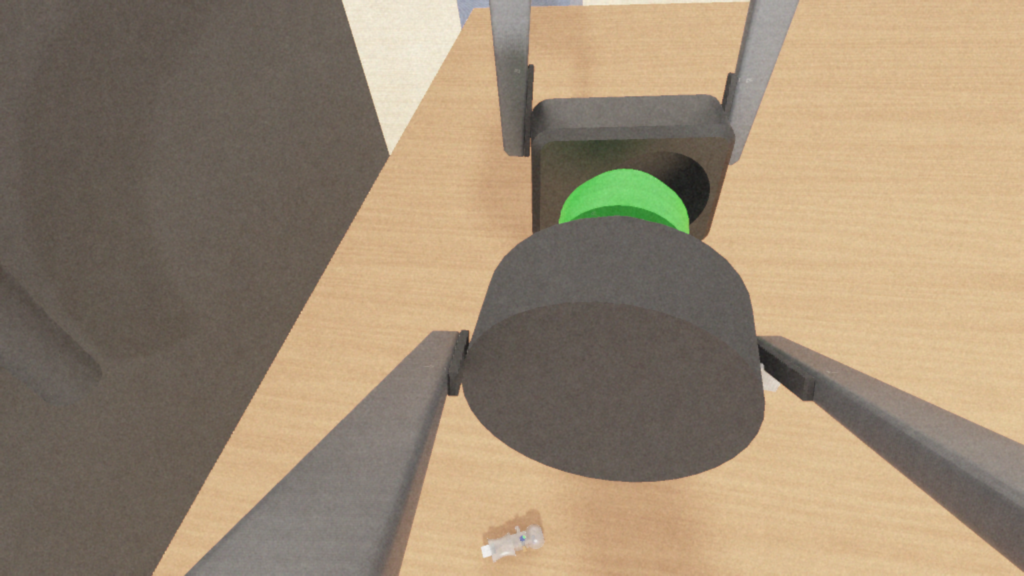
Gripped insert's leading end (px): (624,209)
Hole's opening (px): (652,199)
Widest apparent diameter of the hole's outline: 116 px
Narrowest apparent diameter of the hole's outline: 86 px
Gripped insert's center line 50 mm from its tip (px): (608,361)
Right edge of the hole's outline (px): (709,184)
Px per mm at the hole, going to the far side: 2.7
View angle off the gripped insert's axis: 36 degrees
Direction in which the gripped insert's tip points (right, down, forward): [0.20, -0.69, 0.70]
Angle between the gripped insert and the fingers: 35 degrees
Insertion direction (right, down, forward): [0.01, -0.73, 0.69]
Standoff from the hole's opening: 17.5 mm
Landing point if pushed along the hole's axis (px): (616,169)

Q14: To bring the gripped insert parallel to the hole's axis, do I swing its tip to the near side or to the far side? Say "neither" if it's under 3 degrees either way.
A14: Near side

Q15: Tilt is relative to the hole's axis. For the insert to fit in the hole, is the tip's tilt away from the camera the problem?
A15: Yes

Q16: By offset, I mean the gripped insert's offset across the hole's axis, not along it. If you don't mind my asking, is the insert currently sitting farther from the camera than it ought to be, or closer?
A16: closer

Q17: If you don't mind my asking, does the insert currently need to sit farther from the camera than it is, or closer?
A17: farther

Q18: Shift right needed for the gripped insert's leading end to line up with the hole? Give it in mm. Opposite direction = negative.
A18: +7.8

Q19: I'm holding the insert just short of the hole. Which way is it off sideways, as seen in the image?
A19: Left.

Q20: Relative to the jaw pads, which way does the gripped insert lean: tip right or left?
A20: Right
